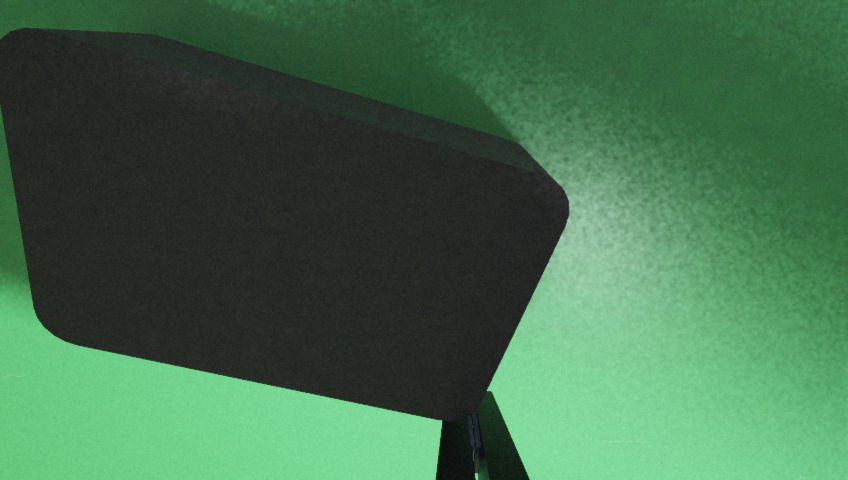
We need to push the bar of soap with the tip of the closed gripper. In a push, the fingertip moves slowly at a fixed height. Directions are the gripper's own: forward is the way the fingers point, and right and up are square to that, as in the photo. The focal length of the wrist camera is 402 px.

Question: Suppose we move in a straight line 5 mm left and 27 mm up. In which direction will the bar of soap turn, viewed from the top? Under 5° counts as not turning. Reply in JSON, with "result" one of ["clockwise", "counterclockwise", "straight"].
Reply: {"result": "counterclockwise"}

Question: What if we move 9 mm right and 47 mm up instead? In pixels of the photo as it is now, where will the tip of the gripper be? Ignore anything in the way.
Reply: [519, 229]

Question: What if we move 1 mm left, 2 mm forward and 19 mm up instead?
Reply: [465, 336]

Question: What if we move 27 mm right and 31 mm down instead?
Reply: [559, 479]
